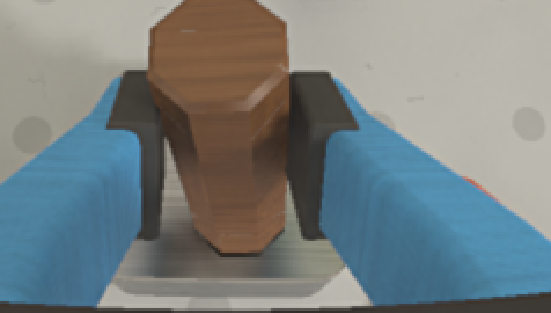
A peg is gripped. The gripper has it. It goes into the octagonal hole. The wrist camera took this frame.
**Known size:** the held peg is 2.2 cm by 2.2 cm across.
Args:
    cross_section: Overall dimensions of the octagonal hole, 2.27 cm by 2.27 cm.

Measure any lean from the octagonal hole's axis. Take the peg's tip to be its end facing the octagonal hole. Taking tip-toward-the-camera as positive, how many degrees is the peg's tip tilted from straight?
3 degrees
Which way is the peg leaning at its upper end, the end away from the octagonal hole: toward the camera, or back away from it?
Back away from it
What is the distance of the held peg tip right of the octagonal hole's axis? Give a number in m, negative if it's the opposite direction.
0.000
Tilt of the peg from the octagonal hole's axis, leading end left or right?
right
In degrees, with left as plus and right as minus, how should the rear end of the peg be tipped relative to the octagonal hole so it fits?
-7°
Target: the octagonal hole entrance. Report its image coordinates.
[239, 213]
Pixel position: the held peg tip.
[240, 211]
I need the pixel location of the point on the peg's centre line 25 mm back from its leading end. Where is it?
[235, 173]
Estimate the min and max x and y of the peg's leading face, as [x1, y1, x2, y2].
[200, 174, 280, 249]
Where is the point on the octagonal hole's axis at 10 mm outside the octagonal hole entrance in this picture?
[242, 202]
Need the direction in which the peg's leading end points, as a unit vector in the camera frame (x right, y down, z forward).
[0.11, 0.53, 0.84]
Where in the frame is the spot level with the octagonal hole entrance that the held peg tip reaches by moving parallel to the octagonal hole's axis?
[239, 214]
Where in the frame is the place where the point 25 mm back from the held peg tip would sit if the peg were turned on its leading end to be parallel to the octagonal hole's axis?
[247, 182]
